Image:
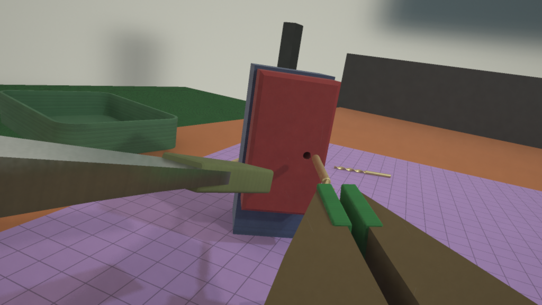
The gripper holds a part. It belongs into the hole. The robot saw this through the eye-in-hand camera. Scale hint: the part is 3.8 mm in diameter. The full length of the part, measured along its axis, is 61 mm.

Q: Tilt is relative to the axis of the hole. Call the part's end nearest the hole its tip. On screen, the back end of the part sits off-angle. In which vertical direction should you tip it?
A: Up
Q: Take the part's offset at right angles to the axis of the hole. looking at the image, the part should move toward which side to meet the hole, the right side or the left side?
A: the left side
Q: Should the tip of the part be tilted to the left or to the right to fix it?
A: The tip should be tilted to the left.
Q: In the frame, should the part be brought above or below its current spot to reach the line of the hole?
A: Below
